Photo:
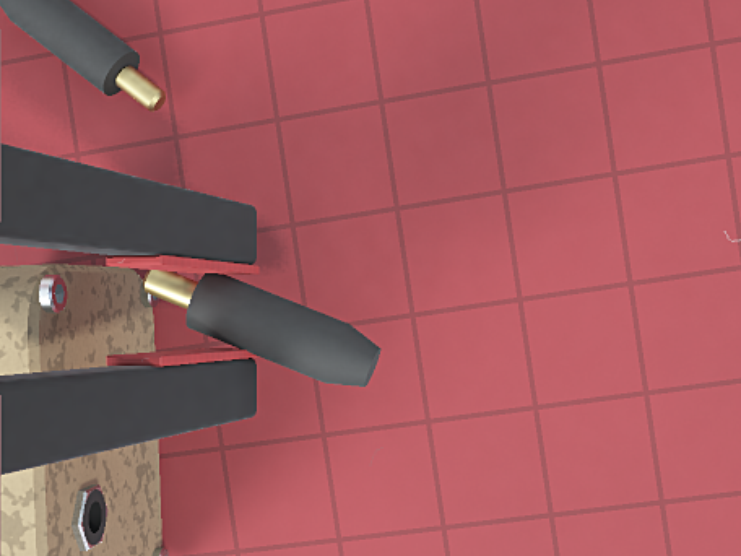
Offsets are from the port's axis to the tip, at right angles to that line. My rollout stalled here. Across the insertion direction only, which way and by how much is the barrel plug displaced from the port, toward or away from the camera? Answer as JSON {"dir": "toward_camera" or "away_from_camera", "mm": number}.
{"dir": "toward_camera", "mm": 4.0}
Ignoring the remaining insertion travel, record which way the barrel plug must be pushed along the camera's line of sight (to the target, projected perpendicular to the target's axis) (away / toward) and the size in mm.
Away, 4.0 mm
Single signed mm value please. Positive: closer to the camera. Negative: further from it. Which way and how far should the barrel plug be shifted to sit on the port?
-4.0
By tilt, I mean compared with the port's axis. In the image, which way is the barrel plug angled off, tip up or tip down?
Tip up
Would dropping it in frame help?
Yes
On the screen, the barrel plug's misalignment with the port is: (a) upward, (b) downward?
(a) upward
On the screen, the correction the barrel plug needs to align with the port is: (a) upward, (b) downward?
(b) downward
